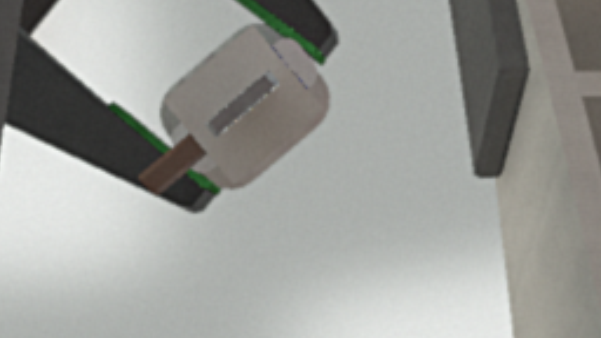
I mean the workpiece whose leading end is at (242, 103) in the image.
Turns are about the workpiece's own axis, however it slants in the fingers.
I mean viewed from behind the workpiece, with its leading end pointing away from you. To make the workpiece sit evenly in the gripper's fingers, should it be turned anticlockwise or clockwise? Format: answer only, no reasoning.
clockwise
